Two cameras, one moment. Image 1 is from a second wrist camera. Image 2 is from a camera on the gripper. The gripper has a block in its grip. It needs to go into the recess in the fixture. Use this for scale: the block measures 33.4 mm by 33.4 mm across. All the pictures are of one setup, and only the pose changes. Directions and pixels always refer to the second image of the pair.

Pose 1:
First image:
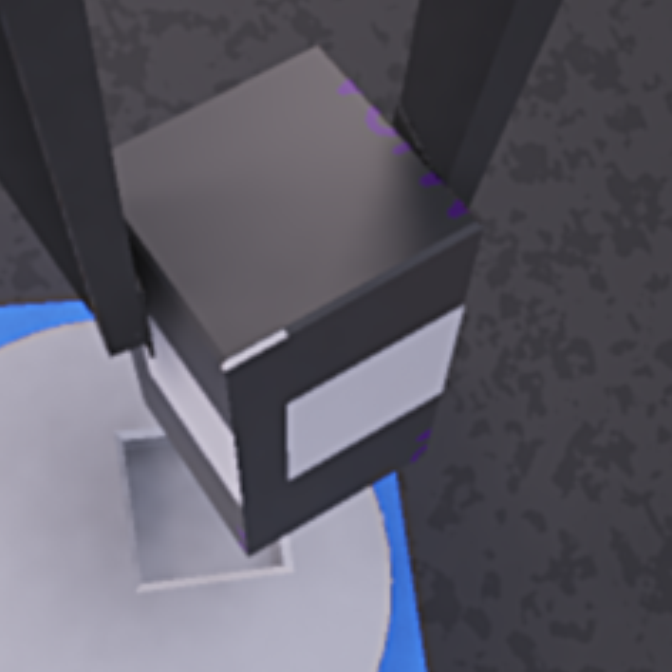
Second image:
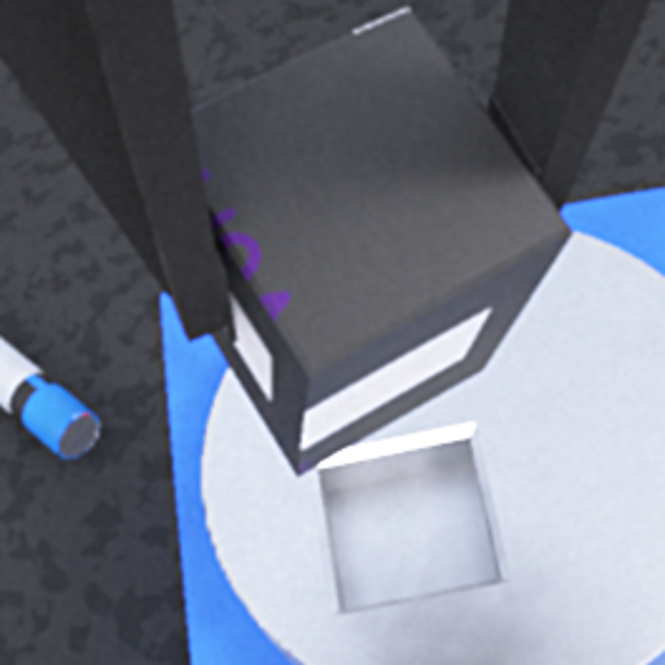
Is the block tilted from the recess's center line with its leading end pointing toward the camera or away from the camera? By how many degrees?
away, 19°
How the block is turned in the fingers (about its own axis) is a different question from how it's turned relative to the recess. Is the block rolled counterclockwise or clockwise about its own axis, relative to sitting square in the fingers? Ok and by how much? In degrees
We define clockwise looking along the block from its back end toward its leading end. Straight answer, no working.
counterclockwise, 10°

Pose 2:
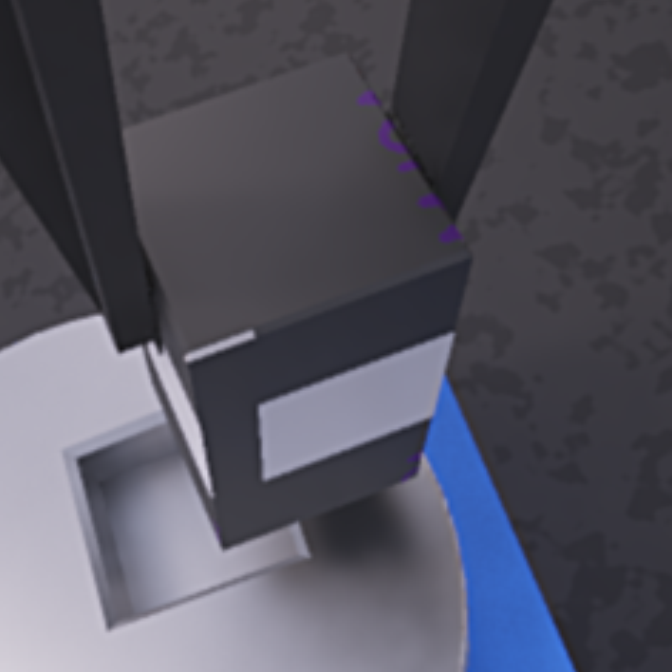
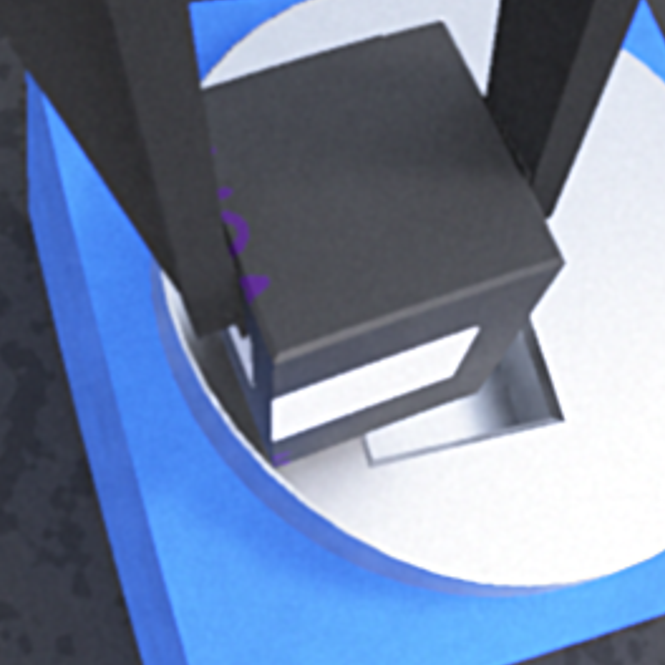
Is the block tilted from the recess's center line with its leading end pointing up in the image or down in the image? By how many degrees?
up, 3°
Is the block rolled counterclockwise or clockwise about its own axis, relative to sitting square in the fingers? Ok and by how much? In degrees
0°
